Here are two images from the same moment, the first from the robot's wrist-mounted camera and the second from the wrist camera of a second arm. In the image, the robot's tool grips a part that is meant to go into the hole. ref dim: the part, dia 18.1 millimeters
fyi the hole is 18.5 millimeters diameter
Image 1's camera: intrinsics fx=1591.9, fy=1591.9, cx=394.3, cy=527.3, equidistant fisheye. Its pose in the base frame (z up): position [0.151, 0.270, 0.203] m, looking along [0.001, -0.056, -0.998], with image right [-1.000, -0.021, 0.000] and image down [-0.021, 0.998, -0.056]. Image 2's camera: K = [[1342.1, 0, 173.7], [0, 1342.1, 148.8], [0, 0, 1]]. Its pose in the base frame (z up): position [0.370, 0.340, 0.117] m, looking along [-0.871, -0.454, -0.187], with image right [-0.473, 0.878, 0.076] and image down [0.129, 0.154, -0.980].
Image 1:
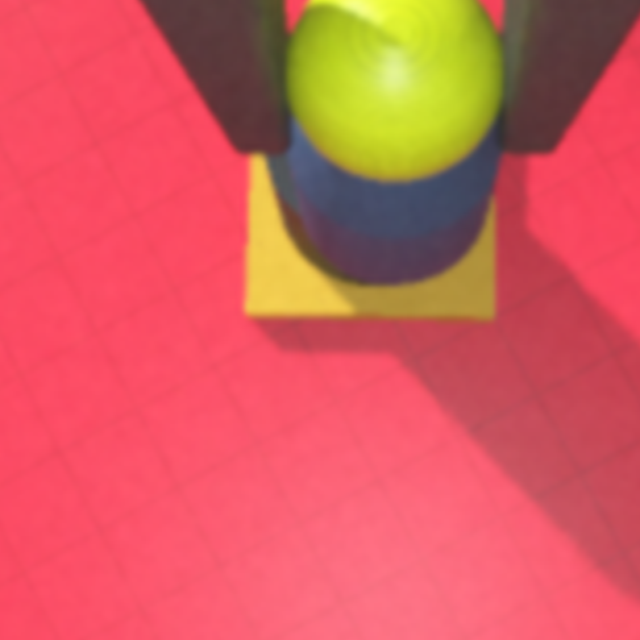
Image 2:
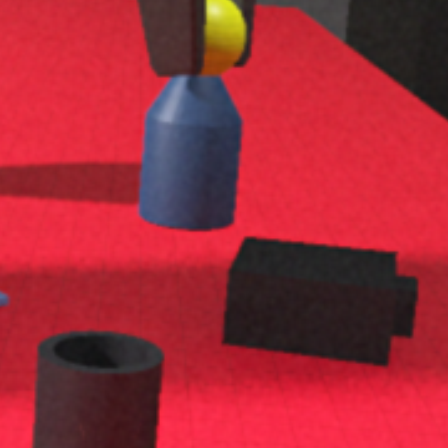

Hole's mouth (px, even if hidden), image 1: (369, 135)
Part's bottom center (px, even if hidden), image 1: (394, 193)
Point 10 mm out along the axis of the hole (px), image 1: (367, 108)
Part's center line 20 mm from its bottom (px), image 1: (394, 130)
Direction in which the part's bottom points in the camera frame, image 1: [0.00, 0.06, 1.00]
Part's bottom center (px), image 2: (186, 219)
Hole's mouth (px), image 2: (100, 351)
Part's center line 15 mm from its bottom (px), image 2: (192, 140)
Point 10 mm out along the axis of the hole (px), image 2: (104, 301)
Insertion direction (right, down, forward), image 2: [-0.08, 0.98, 0.19]
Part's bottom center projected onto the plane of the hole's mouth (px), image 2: (174, 363)
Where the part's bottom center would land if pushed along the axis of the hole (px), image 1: (394, 260)

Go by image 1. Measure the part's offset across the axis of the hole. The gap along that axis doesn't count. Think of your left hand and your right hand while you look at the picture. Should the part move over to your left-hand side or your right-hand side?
It should move over to the left-hand side.

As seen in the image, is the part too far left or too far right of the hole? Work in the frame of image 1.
Too far right

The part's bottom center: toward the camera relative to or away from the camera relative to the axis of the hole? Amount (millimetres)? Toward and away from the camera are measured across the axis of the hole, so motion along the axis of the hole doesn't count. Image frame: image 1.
15 mm toward

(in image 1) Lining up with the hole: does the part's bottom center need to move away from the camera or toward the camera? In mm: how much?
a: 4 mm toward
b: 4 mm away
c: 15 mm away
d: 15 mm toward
c
